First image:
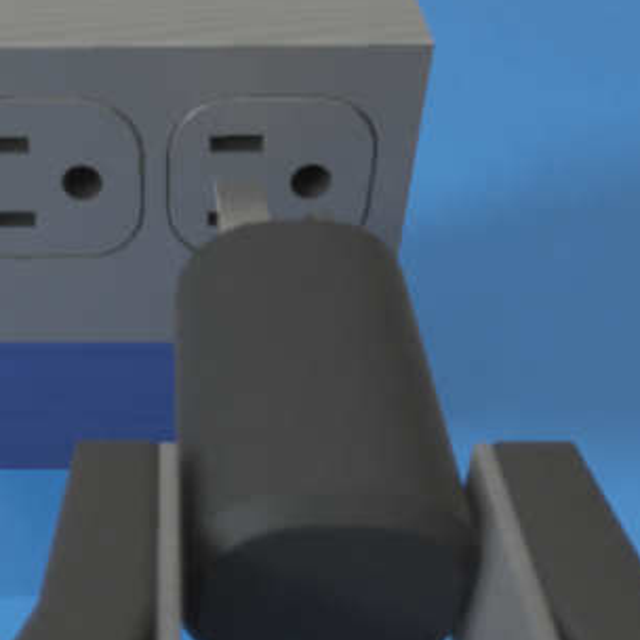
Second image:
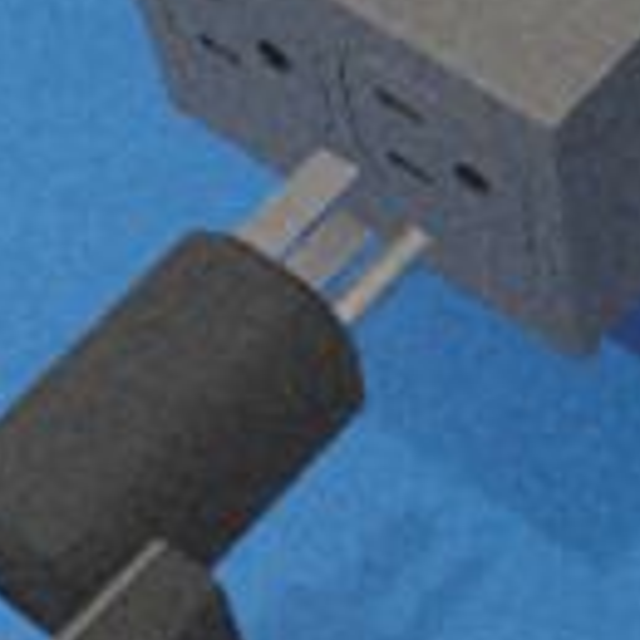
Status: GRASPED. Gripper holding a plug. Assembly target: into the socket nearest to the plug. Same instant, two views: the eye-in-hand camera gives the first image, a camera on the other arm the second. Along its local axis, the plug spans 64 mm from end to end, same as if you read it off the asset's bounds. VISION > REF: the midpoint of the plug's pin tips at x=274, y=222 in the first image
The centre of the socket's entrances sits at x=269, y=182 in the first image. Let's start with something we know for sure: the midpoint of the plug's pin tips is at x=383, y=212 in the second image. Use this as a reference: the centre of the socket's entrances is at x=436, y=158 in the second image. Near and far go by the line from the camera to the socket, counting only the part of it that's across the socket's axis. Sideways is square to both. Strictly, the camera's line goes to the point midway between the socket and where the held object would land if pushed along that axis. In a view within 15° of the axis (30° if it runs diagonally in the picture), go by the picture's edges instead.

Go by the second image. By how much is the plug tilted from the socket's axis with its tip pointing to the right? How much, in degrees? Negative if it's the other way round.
0
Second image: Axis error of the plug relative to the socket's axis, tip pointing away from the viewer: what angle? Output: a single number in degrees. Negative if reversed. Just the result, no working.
0
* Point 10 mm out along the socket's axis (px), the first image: x=275, y=221
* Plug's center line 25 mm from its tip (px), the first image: x=290, y=338
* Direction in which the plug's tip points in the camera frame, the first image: [0.02, -0.65, 0.76]
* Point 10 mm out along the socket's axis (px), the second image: x=384, y=211
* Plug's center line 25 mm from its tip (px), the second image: x=248, y=351
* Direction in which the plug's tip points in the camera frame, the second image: [0.61, -0.71, 0.35]
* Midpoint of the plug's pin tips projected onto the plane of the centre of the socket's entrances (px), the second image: x=436, y=157
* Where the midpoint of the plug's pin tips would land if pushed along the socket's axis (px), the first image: x=269, y=182
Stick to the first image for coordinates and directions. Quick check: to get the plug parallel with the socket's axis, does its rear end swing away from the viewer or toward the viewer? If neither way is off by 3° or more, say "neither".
neither
